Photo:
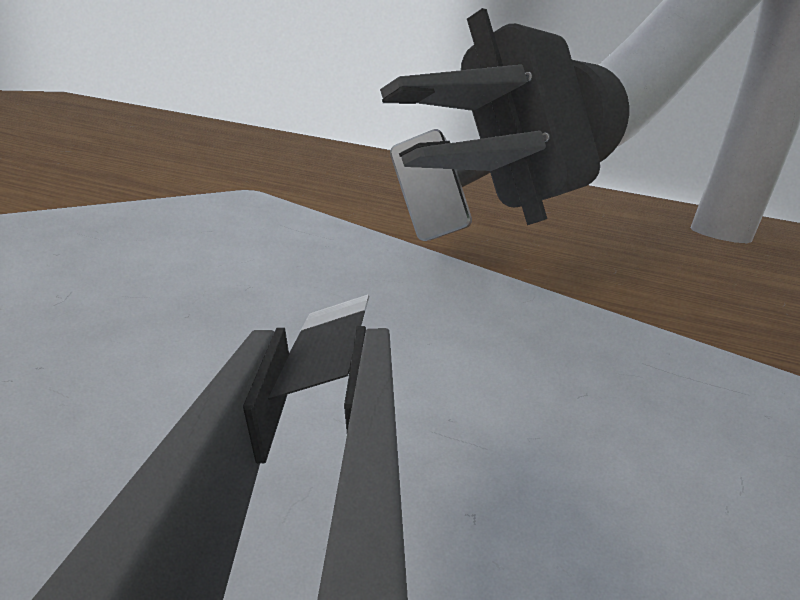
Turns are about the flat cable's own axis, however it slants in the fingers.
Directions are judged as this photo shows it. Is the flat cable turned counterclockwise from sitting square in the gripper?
yes
